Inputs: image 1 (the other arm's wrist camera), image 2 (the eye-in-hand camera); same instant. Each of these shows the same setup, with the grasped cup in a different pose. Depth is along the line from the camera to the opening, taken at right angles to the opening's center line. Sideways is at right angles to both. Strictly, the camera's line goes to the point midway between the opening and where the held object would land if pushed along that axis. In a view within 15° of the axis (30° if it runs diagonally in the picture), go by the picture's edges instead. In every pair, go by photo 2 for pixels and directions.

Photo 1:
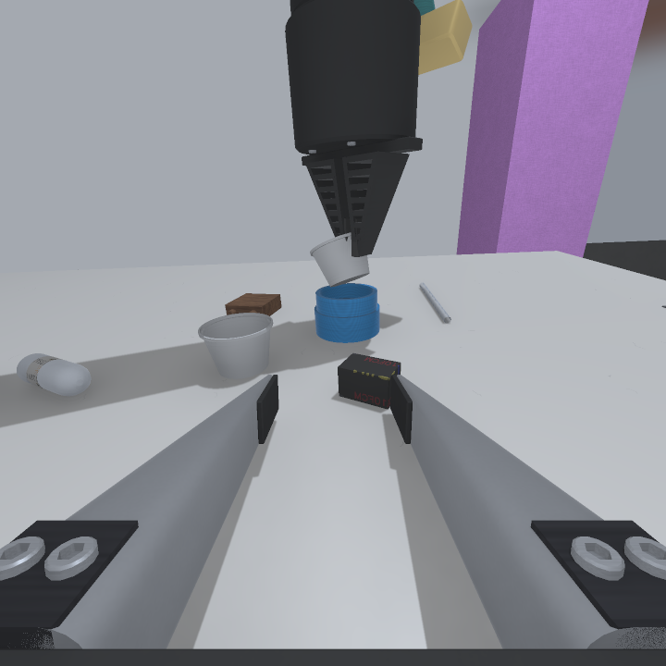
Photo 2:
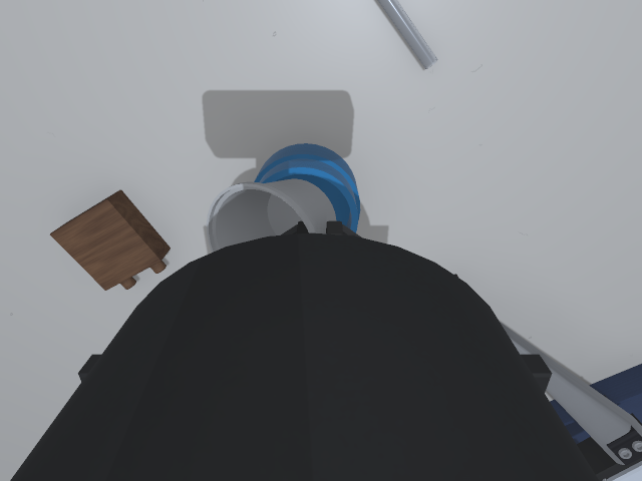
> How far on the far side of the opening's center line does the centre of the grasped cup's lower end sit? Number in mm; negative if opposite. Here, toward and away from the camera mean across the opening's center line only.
-5.0
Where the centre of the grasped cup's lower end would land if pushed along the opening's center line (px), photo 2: (301, 210)

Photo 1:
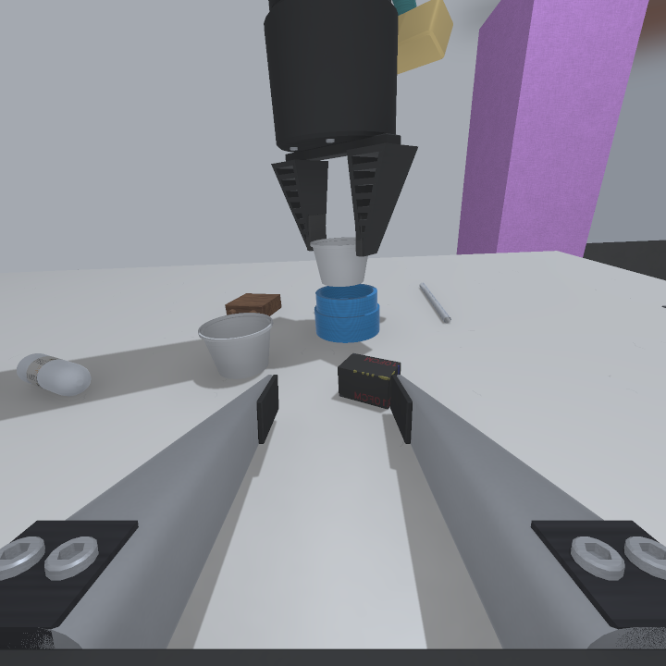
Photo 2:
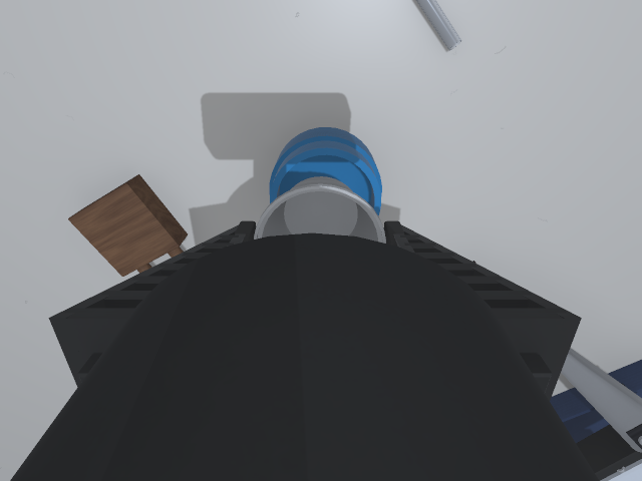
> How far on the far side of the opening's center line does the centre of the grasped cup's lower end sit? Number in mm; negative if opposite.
1.7
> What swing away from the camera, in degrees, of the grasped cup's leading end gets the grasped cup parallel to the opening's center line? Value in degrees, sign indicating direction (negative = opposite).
0.0
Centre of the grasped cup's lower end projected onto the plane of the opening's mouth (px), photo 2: (321, 206)

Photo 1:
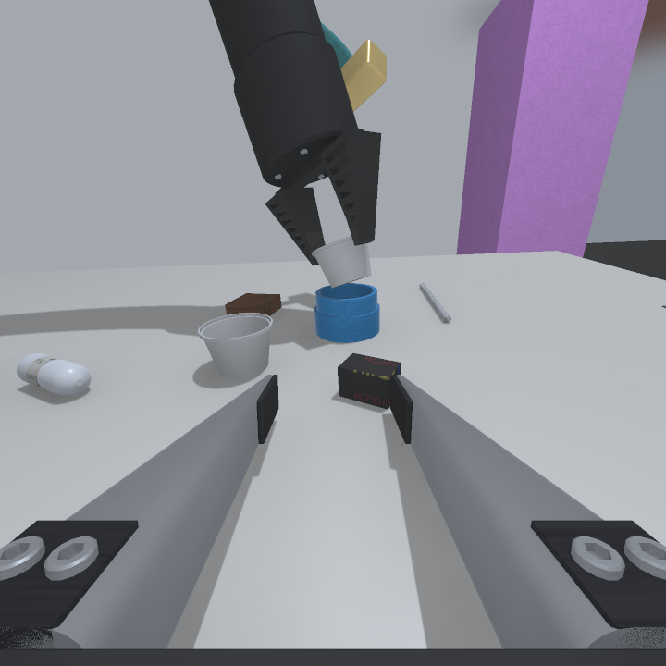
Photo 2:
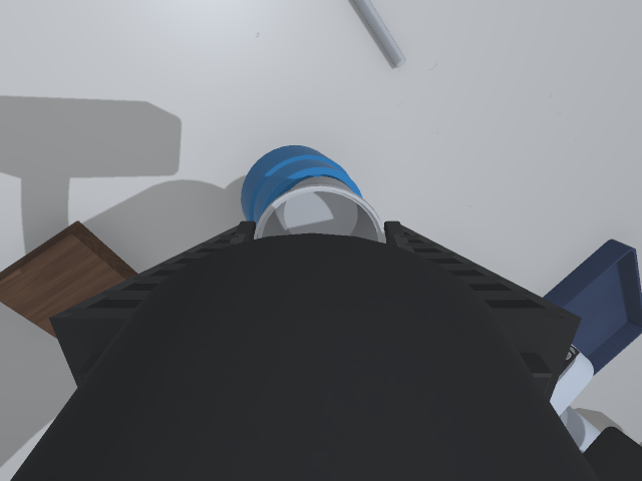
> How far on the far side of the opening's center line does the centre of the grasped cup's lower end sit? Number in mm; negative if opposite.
-4.3
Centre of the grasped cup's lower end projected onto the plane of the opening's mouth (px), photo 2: (315, 208)

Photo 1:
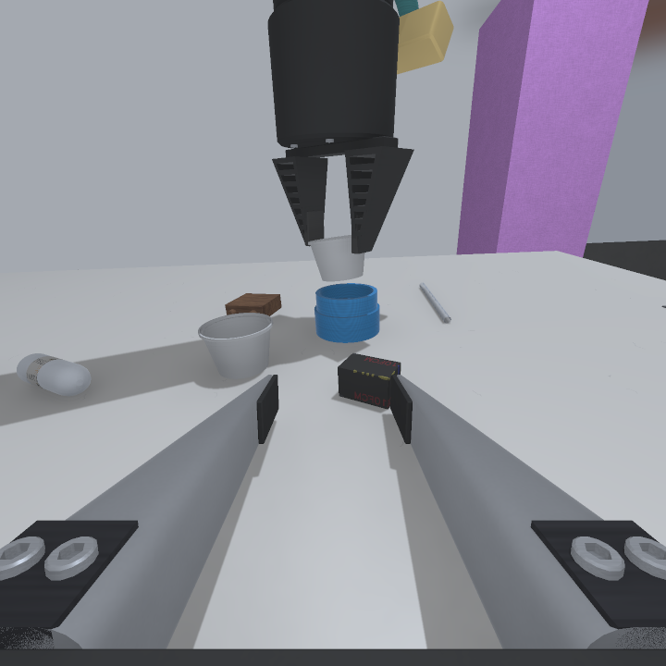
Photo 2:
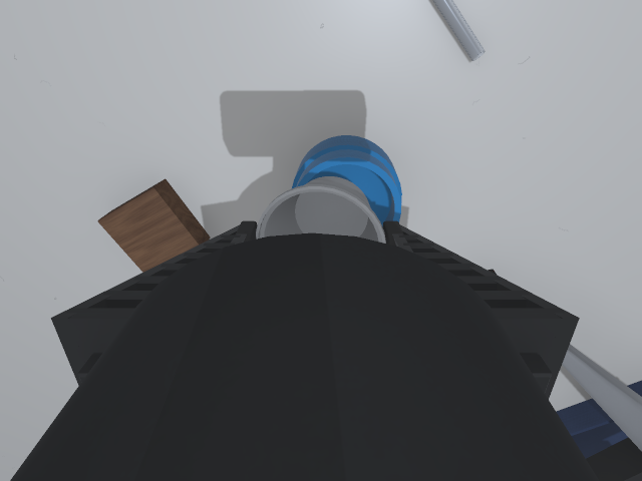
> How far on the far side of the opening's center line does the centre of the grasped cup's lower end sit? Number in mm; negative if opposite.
-2.7
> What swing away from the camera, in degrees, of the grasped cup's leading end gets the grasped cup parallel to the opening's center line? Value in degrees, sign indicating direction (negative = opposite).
0.5
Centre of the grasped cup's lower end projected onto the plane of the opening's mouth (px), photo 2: (332, 205)
